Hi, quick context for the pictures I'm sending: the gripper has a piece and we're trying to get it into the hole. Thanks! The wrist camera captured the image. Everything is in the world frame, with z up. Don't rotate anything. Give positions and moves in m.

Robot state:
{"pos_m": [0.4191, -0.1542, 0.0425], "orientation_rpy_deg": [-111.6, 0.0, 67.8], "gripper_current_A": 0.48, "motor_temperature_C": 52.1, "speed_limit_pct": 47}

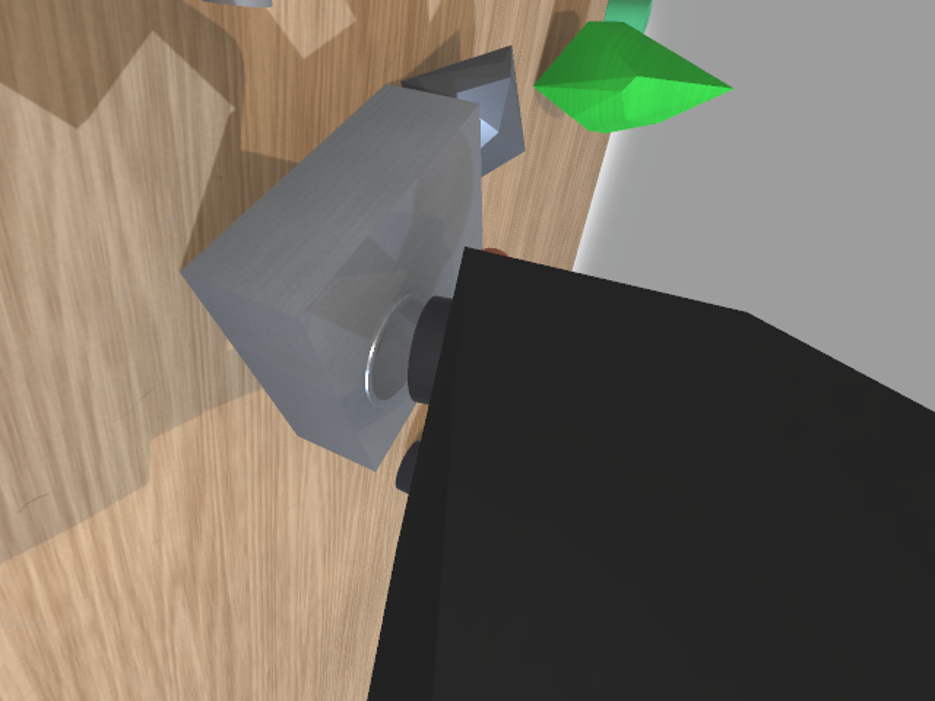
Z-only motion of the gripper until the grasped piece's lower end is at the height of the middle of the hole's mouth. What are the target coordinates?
[0.4191, -0.1542, 0.0353]
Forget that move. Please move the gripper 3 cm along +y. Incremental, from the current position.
[0.0000, 0.0300, 0.0000]
